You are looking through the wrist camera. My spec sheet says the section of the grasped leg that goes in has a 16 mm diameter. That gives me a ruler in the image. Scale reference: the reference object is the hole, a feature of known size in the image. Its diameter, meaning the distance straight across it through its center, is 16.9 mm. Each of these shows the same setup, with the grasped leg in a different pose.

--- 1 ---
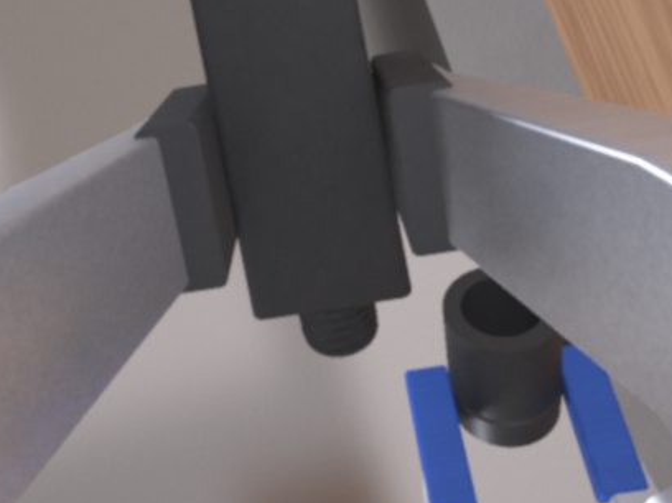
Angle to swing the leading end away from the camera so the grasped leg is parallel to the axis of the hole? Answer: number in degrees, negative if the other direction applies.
0
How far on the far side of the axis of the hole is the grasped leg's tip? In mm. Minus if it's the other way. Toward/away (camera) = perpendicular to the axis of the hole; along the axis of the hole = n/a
-6.4
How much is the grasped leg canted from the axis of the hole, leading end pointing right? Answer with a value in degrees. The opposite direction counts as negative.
0
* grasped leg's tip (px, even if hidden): (341, 329)

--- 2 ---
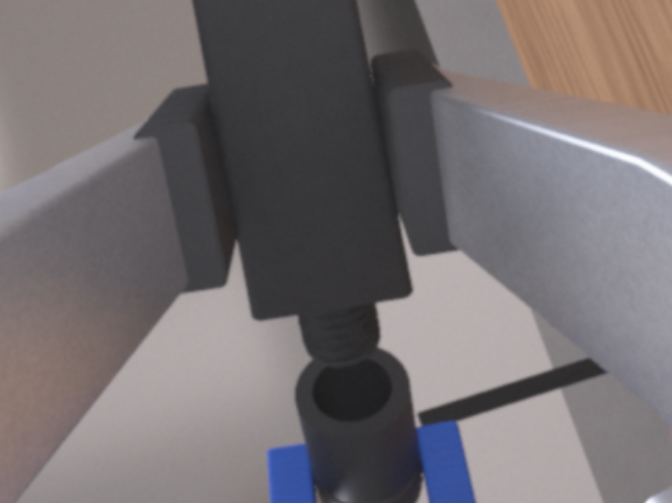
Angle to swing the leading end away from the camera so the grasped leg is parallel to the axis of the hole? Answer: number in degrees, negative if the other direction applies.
3
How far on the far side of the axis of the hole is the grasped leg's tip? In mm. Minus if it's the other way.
-0.2
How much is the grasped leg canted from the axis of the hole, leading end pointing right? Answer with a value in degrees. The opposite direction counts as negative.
0
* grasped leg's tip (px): (342, 340)

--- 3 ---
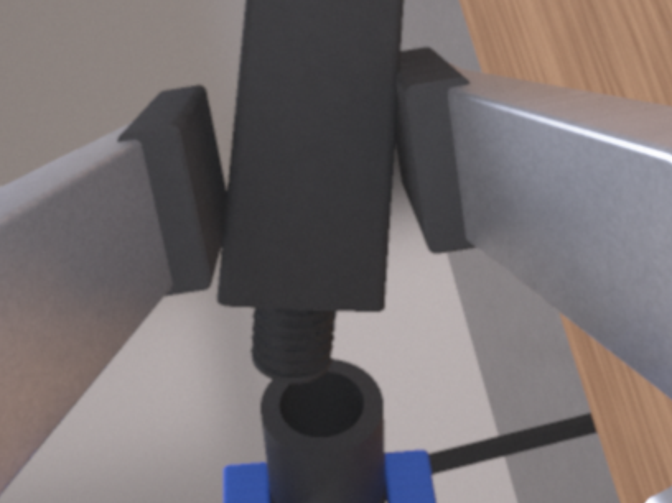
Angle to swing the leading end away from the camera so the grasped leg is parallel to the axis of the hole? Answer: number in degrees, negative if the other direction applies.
7
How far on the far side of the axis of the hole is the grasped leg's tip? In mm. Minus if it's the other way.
1.2
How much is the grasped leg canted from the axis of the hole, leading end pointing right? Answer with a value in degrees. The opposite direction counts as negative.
-8
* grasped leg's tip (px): (291, 359)

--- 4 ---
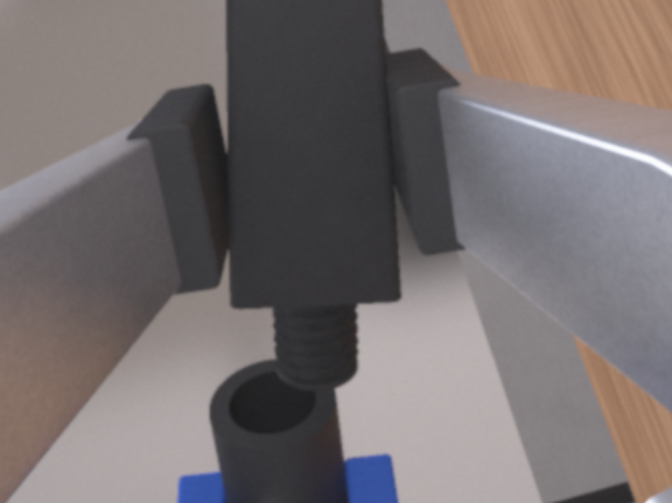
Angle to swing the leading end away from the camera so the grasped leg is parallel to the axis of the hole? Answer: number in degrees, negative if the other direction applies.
7
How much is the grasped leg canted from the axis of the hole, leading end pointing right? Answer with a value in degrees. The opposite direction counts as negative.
-5
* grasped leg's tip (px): (317, 368)

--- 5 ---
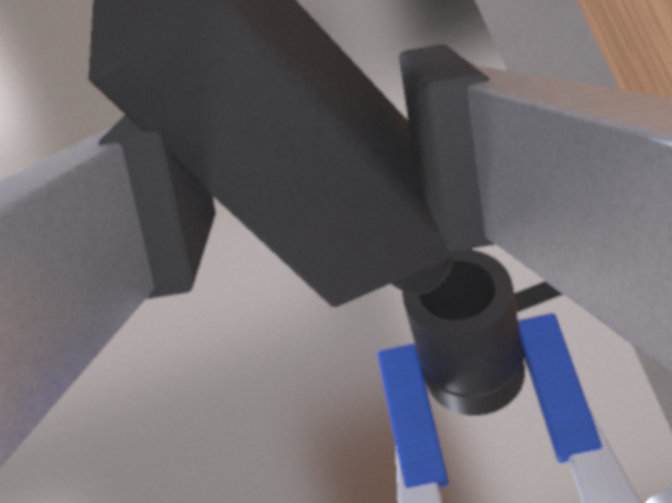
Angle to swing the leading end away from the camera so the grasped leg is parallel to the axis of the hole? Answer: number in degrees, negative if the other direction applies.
-13
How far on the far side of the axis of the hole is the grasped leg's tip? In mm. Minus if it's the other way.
0.0
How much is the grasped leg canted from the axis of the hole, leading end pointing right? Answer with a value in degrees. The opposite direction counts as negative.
17
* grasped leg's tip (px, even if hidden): (420, 261)

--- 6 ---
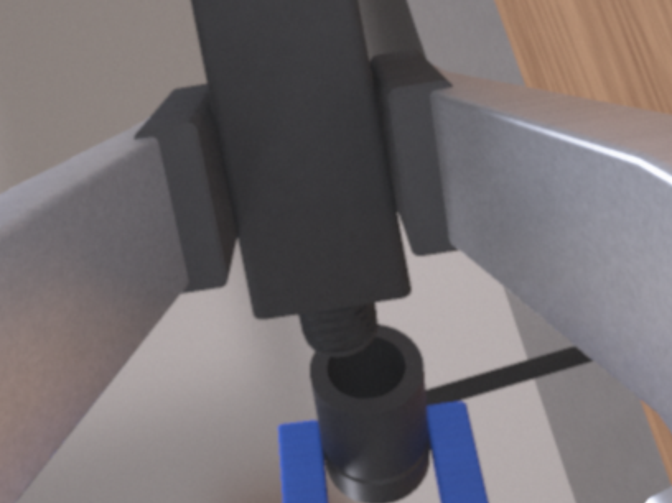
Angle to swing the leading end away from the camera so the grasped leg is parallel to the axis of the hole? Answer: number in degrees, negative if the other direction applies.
-1
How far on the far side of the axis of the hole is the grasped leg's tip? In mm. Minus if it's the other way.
-0.2
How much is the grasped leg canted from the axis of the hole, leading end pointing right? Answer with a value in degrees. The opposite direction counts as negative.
2
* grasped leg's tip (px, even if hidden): (340, 328)
